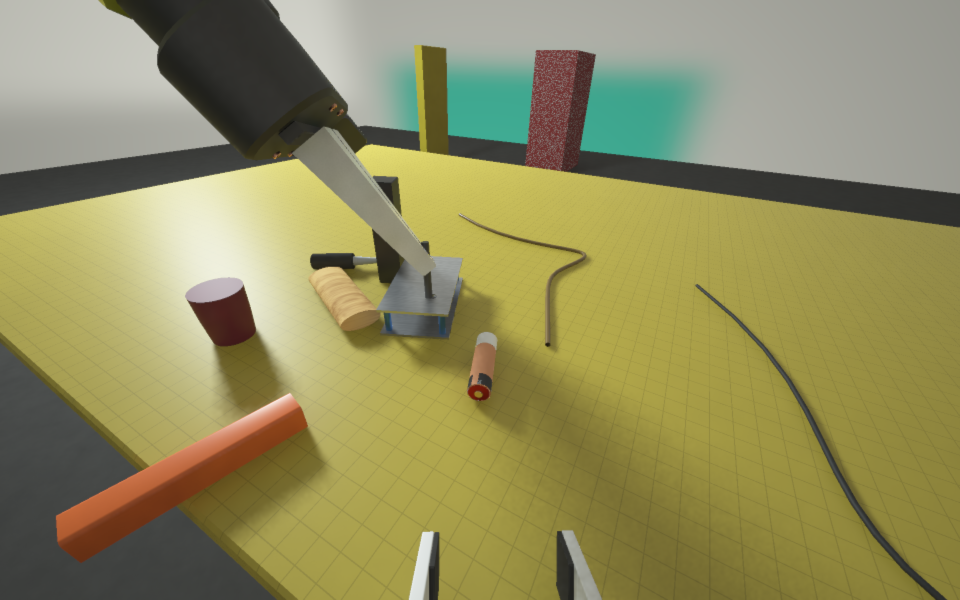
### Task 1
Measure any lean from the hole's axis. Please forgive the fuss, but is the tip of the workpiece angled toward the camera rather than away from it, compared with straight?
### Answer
Yes
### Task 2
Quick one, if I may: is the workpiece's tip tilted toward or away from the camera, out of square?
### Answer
Toward
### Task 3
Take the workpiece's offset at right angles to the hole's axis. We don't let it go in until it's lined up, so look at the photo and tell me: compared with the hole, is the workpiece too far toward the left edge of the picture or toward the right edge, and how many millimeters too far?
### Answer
Toward the left edge, 2.5 mm
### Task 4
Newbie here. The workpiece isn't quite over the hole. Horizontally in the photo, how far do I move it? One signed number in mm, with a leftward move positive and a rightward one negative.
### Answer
-2.5 mm
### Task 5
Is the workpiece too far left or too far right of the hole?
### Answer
left
